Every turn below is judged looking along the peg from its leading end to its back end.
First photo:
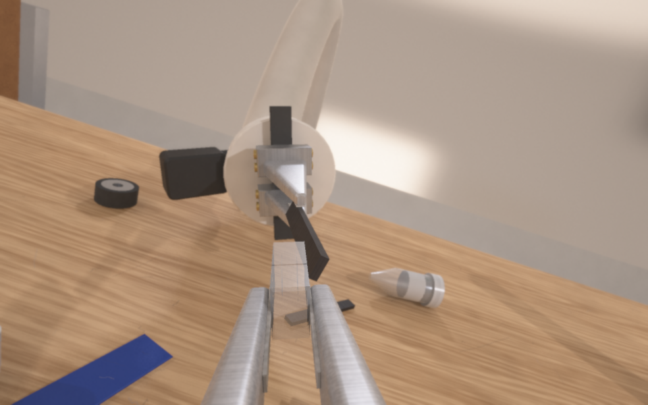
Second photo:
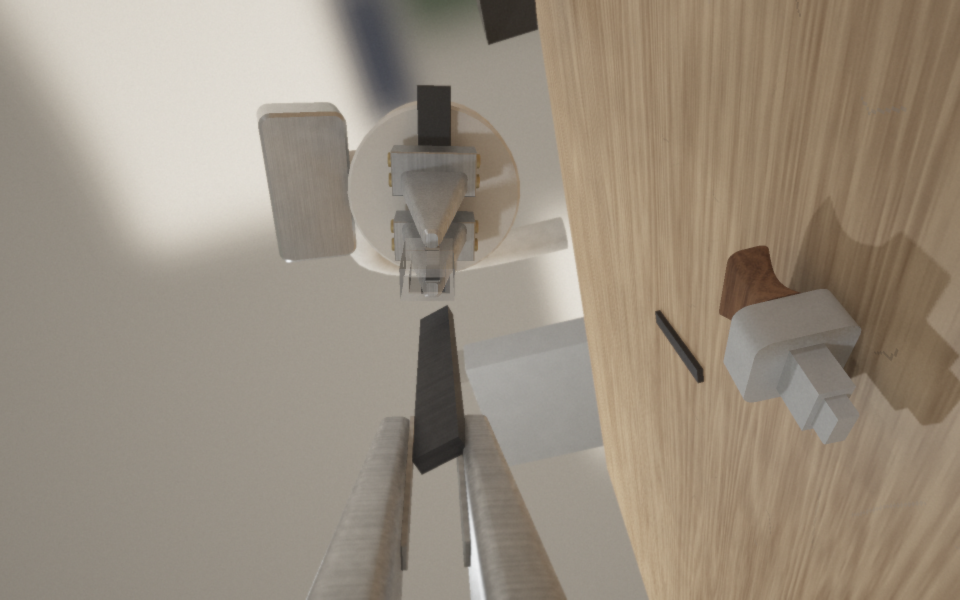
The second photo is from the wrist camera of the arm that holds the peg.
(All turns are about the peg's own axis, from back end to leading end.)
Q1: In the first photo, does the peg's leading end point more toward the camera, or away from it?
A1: toward

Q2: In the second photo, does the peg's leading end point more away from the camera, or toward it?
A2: away

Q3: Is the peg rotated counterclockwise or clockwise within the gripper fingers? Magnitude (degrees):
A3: clockwise, 29 deg
